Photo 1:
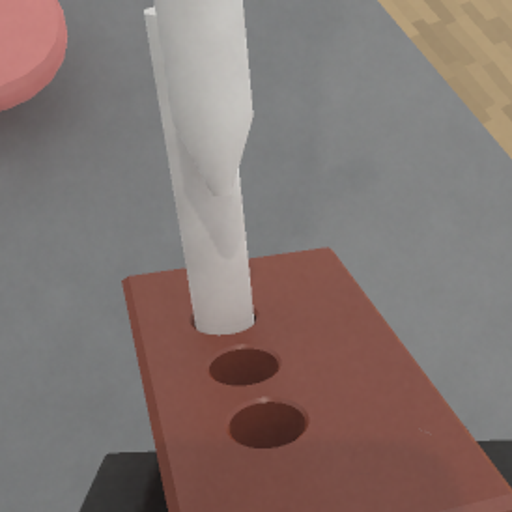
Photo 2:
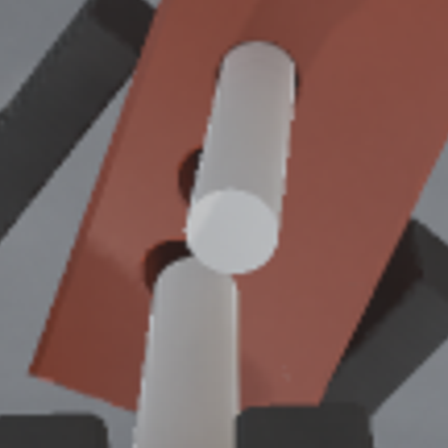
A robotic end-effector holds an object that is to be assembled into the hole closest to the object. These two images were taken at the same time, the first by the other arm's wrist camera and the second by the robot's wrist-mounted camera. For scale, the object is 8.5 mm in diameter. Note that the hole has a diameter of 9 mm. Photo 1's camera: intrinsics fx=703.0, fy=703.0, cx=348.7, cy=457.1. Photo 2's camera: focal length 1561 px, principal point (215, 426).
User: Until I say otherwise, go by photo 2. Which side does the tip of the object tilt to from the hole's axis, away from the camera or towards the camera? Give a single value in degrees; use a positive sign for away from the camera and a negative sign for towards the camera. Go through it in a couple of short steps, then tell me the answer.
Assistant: Tip at (197, 271)
30 mm back along its center line: (190, 390)
If it were straight, that would be at (165, 429)
The difference has a component of 40.9 px towards the camera
At about 9.66 px/mm, that's 40.9 / 9.66 = 4.2 mm
Its rear end leans asin(4.2 / 30) = 8° that way, so its tip points away from the camera
Answer: 8
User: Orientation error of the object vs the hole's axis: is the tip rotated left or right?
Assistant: Left
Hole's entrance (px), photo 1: (243, 364)
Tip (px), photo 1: (221, 193)
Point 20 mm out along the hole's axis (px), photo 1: (225, 214)
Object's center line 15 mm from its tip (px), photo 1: (202, 35)
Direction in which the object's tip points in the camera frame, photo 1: [0.03, 0.85, 0.53]
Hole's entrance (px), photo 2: (216, 183)
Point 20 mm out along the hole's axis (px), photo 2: (200, 261)
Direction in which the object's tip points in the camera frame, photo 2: [0.01, -0.43, 0.90]
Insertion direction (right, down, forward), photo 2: [0.08, -0.54, 0.84]
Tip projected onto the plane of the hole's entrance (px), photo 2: (215, 183)
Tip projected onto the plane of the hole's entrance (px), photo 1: (242, 364)
